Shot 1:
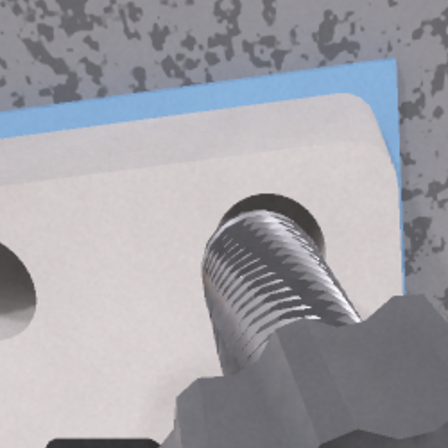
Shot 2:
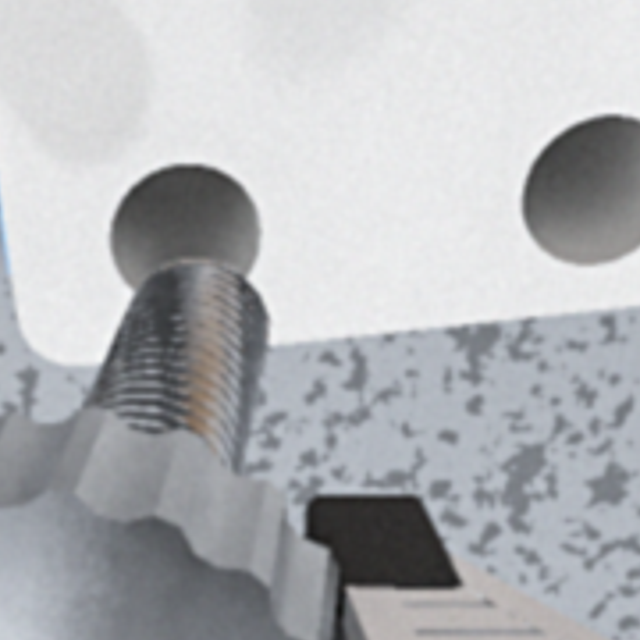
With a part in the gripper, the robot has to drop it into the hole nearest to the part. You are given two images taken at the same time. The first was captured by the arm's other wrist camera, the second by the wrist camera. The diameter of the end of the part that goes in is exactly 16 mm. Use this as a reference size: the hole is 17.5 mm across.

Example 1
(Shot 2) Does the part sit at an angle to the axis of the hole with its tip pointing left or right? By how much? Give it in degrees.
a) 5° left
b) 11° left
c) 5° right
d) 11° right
d
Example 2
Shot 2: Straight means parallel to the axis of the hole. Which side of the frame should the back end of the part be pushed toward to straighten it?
Right
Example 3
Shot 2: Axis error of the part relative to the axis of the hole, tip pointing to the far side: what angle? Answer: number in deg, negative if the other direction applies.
3
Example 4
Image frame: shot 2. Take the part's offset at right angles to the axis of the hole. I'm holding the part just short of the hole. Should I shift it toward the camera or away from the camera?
I should shift it toward the camera.
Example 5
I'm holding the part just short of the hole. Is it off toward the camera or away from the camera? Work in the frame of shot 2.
It's off away from the camera.
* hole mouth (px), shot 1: (269, 253)
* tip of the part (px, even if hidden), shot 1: (259, 270)
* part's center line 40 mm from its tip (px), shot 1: (320, 416)
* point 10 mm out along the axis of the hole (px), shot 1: (266, 276)
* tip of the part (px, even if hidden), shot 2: (198, 327)
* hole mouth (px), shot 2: (185, 238)
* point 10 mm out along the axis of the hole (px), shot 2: (191, 270)
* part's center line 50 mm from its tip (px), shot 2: (117, 567)
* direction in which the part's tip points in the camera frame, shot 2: [0.20, -0.51, 0.84]
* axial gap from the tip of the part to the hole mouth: 17.7 mm
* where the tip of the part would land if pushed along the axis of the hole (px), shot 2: (187, 267)
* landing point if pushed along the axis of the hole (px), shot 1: (266, 230)
